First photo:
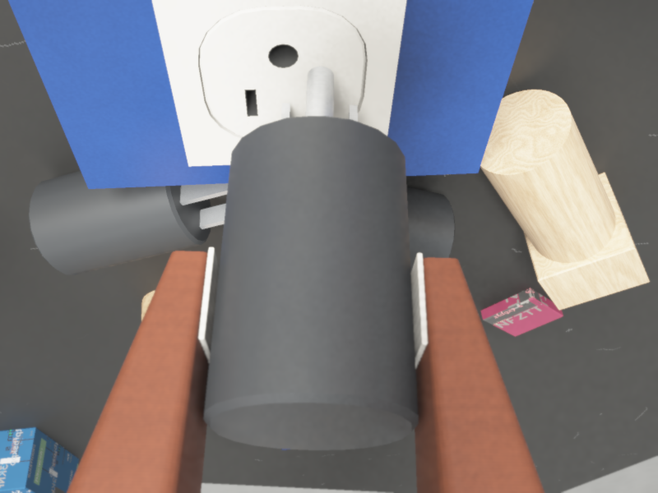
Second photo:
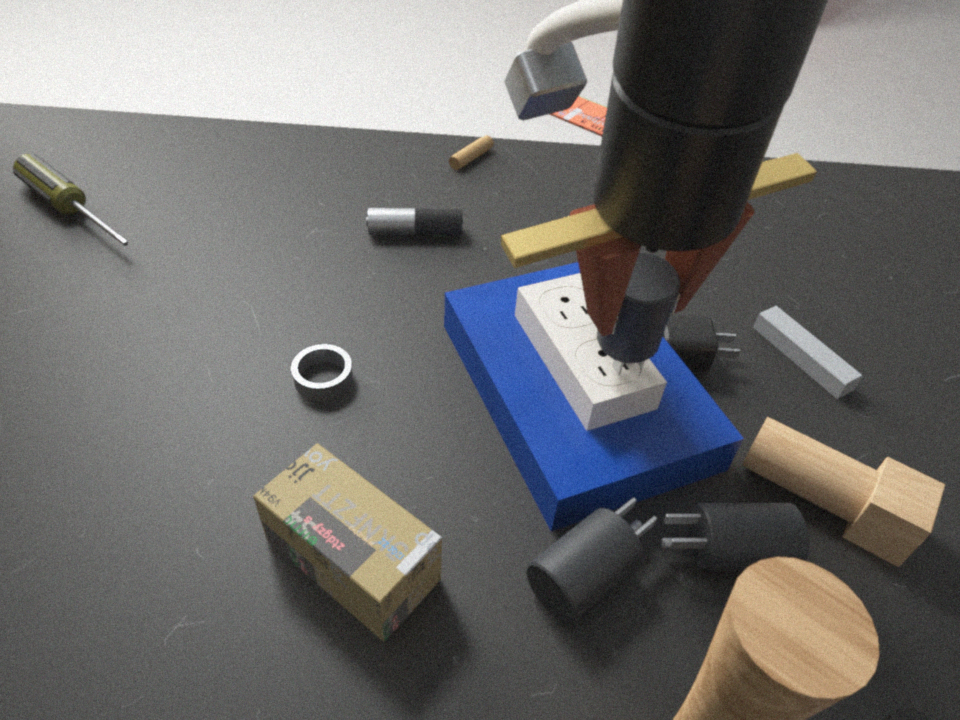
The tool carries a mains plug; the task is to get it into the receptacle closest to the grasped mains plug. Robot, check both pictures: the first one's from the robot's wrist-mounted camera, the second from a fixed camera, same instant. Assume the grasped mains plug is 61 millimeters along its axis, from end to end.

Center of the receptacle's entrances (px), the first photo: [284, 81]
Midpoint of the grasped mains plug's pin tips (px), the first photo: [320, 95]
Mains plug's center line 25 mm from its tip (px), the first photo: [317, 210]
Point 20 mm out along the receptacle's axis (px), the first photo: [288, 163]
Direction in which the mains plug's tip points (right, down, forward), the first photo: [0.01, -0.87, 0.49]
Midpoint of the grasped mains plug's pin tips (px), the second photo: [622, 359]
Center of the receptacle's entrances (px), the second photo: [608, 361]
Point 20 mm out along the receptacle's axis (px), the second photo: [615, 333]
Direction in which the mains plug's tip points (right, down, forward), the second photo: [0.00, 0.60, 0.80]
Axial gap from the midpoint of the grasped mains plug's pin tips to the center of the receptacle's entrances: 1.5 mm
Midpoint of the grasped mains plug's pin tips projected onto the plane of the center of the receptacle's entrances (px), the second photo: [621, 361]
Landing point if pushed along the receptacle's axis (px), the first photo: [319, 90]

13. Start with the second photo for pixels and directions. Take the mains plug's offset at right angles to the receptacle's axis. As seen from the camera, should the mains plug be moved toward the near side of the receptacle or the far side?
near

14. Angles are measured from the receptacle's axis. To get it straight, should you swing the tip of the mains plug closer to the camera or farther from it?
closer

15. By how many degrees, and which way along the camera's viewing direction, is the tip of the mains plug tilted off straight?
7.5° away from the camera

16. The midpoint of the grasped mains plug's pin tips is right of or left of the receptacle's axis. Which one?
Right

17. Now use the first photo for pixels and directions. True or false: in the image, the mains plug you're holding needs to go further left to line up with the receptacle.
True
